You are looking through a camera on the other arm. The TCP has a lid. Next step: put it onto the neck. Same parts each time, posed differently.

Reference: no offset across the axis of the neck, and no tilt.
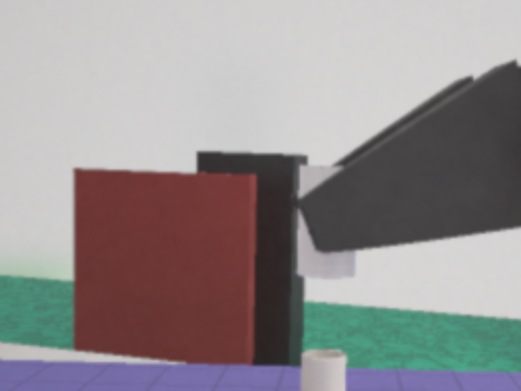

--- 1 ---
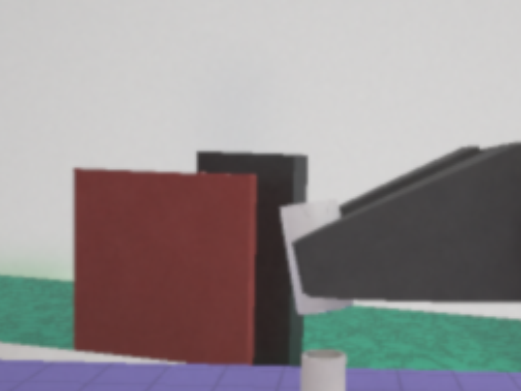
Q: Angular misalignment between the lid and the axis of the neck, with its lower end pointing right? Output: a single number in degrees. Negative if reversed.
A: 11
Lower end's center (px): (326, 308)
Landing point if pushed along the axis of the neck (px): (324, 351)
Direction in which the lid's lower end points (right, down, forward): [0.16, 0.99, 0.04]

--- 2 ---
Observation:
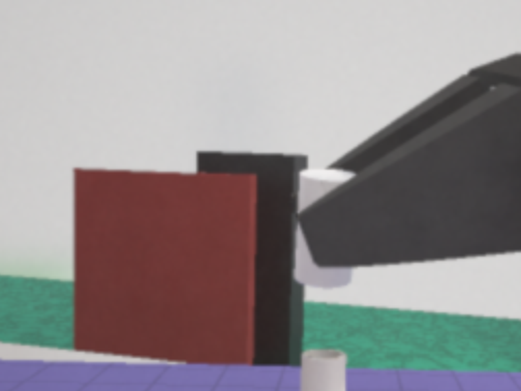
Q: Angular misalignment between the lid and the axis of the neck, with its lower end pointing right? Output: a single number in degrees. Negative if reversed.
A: -2
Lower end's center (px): (323, 279)
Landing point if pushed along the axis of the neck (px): (321, 350)
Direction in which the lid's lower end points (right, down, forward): [-0.08, 0.96, 0.28]

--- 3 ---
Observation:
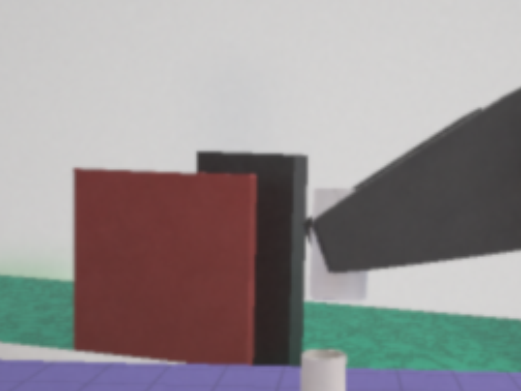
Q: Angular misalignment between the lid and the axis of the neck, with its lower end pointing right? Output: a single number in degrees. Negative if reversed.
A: -1
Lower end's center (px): (337, 298)
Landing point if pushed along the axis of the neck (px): (336, 354)
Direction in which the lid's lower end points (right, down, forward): [-0.04, 1.00, 0.01]

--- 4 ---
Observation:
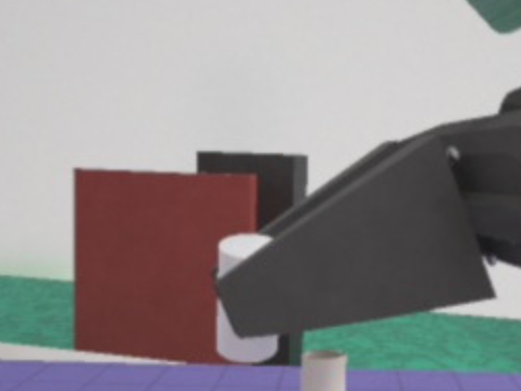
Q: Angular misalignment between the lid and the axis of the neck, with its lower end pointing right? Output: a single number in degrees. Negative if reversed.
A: -2
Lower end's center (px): (247, 347)
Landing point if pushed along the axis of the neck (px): (246, 356)
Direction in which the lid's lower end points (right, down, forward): [-0.10, 0.92, 0.38]

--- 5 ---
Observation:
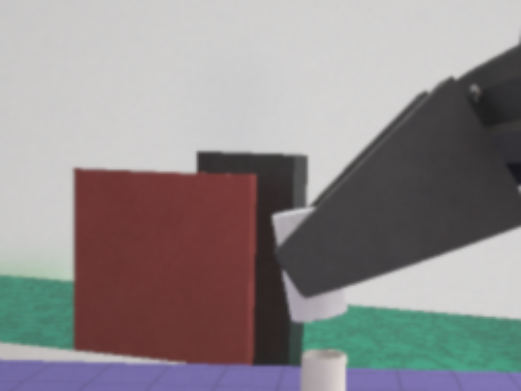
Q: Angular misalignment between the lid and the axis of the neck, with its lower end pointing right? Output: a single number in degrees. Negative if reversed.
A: 12
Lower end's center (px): (320, 314)
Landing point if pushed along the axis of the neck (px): (319, 350)
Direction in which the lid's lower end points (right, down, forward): [0.17, 0.98, 0.12]
